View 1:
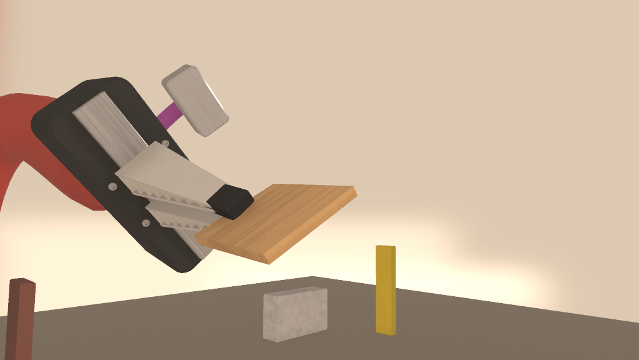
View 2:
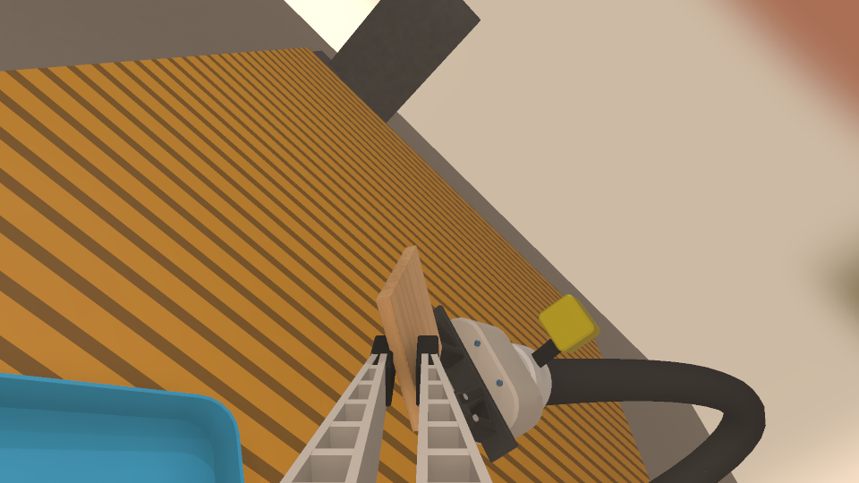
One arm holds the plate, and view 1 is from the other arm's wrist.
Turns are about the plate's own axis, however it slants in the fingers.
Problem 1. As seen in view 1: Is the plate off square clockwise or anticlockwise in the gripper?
clockwise
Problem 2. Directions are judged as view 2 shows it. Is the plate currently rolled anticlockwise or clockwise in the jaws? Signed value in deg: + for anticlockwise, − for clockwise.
13.5
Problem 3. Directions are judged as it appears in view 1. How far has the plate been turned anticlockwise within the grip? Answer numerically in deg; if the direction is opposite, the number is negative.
-13.5
